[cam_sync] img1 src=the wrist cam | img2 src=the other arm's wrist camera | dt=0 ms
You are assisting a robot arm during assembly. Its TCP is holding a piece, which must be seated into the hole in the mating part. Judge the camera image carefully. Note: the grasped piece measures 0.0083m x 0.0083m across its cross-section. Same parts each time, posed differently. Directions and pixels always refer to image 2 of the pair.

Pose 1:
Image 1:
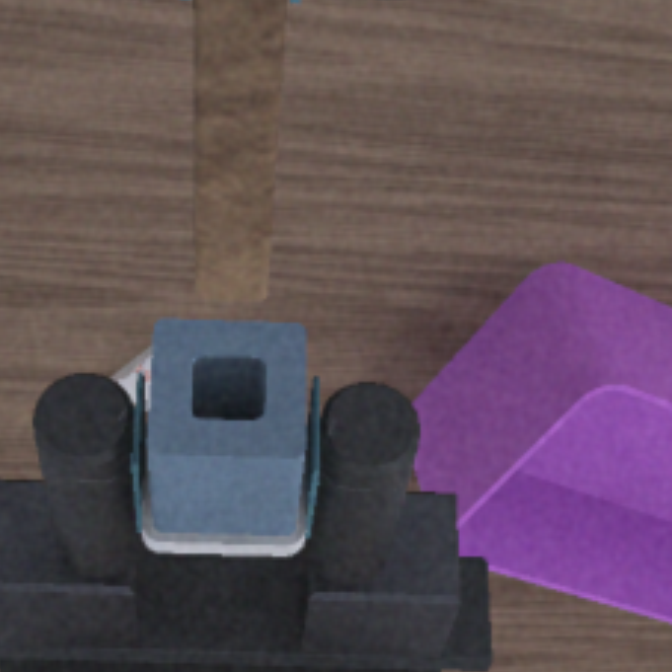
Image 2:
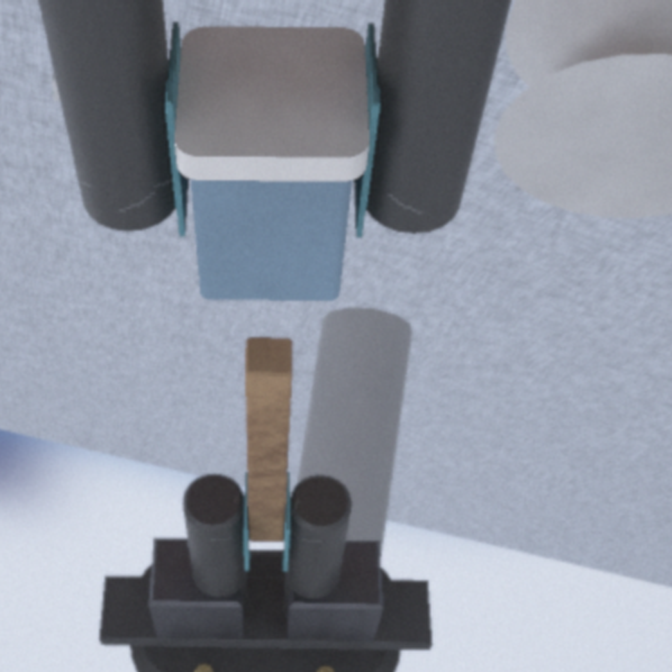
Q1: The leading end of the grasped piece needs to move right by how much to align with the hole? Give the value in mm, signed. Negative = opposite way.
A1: 0.0
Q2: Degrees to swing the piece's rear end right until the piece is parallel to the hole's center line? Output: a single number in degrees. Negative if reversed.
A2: 0
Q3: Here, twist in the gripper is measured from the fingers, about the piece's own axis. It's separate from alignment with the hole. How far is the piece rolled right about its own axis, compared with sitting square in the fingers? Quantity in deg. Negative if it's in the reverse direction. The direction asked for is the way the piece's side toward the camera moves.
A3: 0
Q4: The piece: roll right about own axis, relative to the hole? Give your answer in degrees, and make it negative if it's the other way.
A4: 0
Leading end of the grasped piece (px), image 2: (269, 354)
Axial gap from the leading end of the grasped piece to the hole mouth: 27.0 mm

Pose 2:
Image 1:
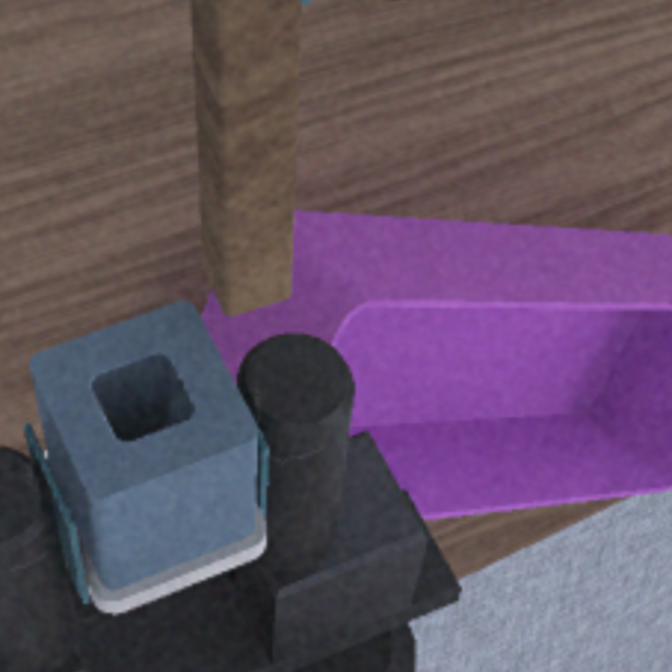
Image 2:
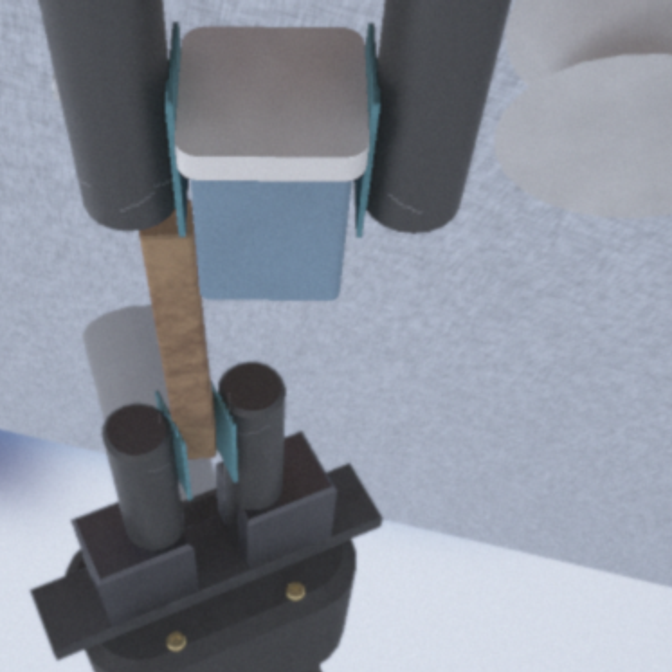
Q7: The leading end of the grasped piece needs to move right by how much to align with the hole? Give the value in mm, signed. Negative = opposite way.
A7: 15.8
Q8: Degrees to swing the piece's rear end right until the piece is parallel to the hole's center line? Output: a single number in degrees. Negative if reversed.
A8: -1
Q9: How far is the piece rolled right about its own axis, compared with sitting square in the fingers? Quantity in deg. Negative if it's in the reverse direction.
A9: -22
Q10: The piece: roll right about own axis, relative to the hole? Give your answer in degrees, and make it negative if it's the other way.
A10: 4
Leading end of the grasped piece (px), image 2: (165, 217)
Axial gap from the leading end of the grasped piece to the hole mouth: 2.4 mm

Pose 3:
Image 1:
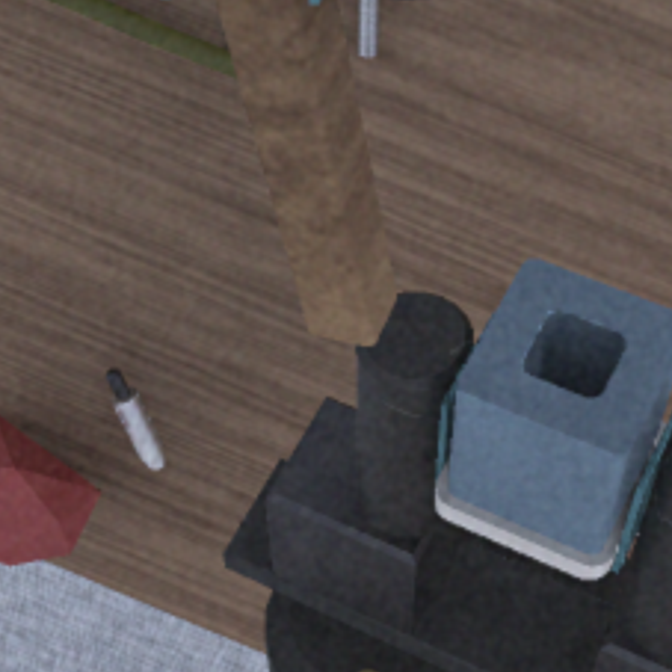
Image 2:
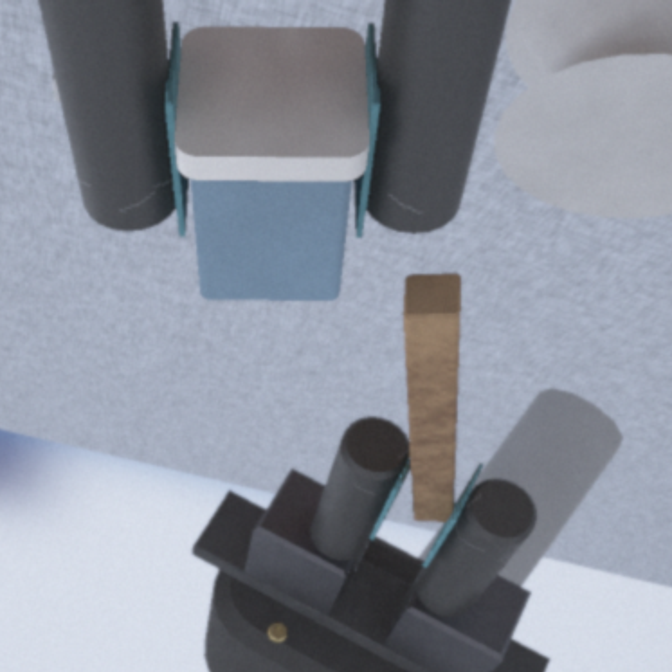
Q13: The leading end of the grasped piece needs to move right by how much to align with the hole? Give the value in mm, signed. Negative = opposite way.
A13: -24.7
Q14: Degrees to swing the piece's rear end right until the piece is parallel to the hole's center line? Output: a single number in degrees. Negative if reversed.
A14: -9
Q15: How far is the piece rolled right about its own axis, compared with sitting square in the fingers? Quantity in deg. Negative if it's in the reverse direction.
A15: 23
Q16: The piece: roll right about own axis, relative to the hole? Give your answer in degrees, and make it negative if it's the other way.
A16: -5
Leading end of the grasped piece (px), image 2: (432, 293)
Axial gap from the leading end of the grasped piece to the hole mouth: 1.7 mm

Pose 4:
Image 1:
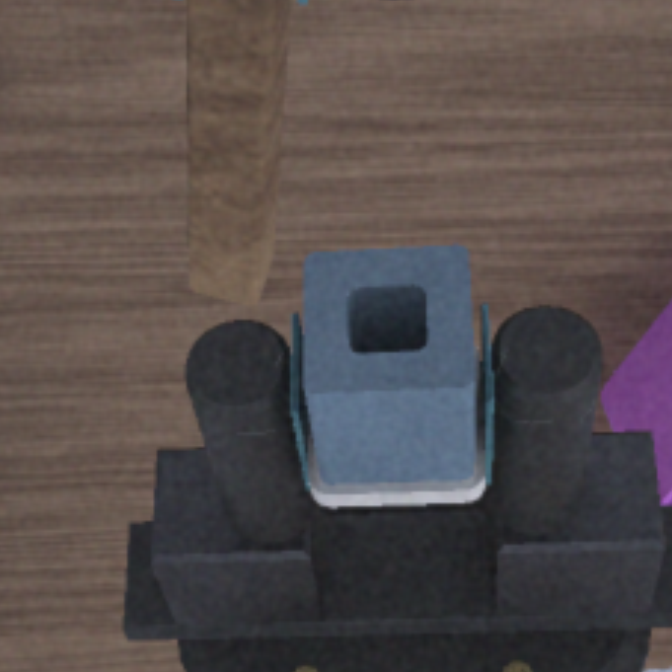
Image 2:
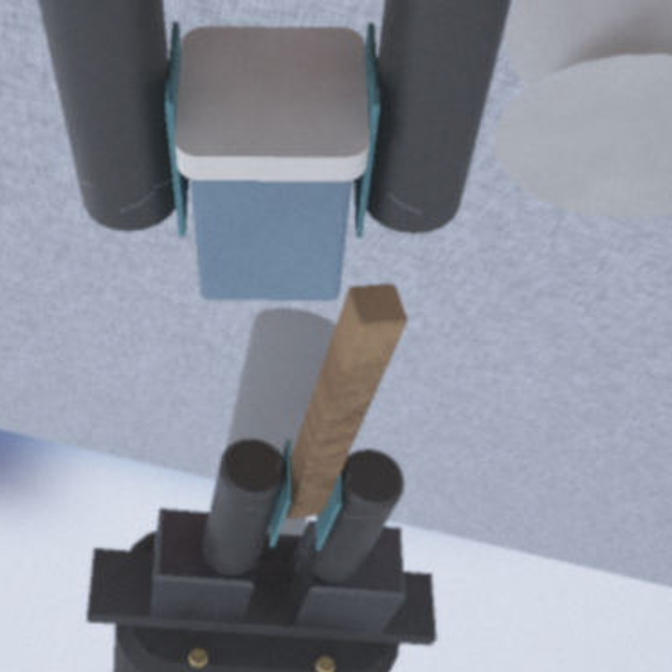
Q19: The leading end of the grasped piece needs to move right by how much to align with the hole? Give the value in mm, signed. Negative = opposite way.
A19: -17.5
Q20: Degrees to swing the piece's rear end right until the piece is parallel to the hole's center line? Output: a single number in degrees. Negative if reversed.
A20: 8
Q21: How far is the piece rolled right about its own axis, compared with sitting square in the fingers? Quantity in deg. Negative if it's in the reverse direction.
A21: 14
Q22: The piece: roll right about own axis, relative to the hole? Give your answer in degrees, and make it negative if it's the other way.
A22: 14
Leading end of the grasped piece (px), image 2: (378, 303)
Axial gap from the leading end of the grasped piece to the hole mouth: 12.1 mm

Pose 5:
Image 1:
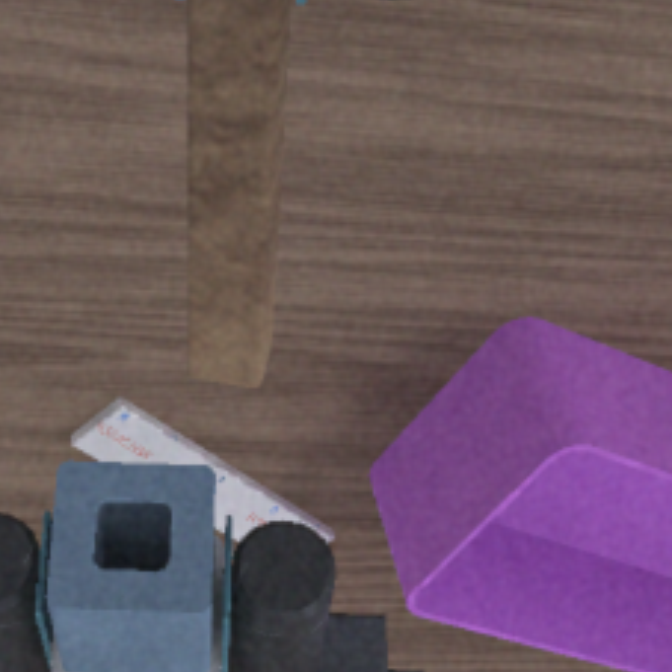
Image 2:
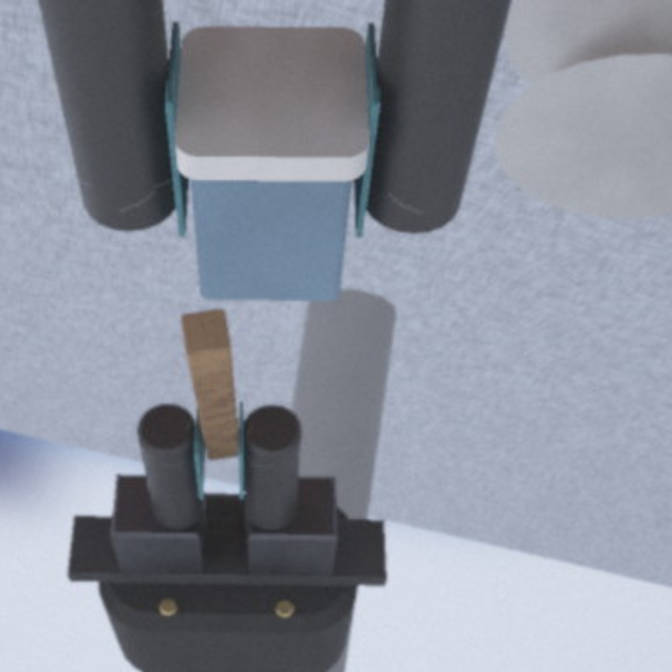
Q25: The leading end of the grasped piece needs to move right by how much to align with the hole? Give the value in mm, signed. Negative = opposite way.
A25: 11.2
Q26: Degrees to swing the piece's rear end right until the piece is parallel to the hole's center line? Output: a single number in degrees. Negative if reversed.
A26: -1
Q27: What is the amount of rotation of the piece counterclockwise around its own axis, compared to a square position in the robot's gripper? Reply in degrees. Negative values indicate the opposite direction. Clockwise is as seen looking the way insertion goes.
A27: -10
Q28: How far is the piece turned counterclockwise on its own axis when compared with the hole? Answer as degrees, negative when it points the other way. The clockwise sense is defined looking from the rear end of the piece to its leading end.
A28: -10
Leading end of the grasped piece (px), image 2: (205, 331)
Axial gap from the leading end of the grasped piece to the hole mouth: 30.8 mm

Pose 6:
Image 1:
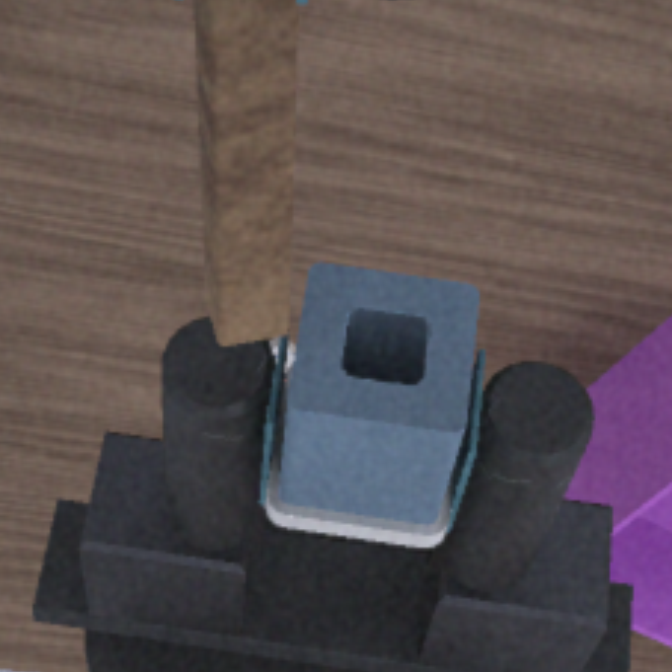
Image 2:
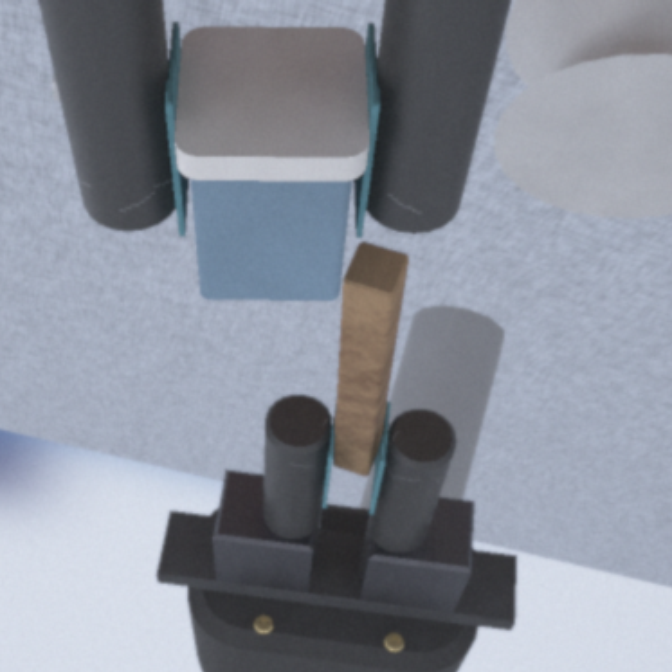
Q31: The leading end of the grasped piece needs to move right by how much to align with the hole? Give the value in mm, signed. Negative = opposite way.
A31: -16.2
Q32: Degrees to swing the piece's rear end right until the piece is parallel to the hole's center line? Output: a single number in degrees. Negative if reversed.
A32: -2
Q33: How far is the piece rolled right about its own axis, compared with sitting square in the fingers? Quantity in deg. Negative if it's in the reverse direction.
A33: -14
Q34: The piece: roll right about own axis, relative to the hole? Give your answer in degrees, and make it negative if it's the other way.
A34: -21
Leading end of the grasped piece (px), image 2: (376, 267)
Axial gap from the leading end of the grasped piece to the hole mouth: 3.4 mm
